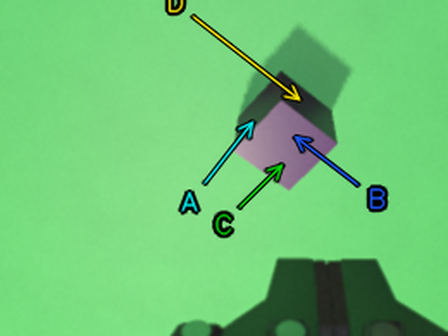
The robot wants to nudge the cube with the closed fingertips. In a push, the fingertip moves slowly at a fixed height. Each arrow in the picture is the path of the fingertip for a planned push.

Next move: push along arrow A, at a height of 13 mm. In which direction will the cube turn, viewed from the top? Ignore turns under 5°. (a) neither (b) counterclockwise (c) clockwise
c
